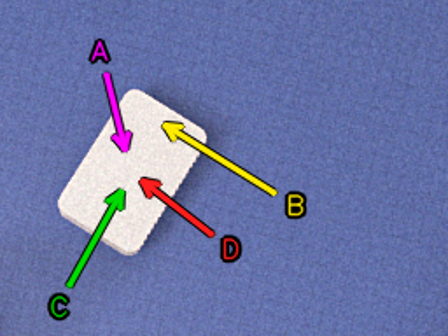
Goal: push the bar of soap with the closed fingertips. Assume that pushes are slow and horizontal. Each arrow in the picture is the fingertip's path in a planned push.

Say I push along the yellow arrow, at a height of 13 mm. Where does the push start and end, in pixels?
From (273, 192) to (165, 125)

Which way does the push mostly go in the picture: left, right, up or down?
left

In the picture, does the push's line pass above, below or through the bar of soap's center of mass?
Above it

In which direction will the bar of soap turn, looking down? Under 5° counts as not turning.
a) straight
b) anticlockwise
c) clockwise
b
